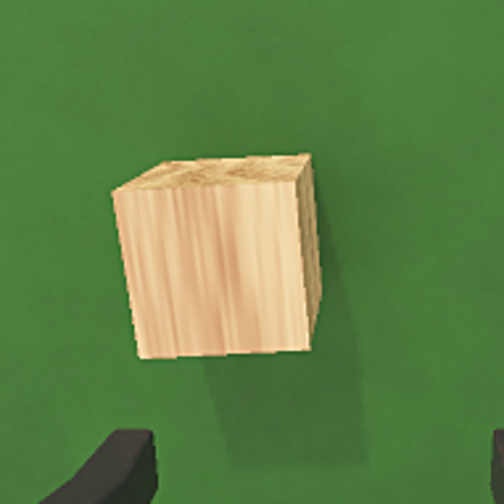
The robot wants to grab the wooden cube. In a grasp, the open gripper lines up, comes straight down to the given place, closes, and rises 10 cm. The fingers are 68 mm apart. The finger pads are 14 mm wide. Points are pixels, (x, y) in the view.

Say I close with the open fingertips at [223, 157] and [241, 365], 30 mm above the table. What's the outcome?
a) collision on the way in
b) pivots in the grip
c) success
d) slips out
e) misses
c
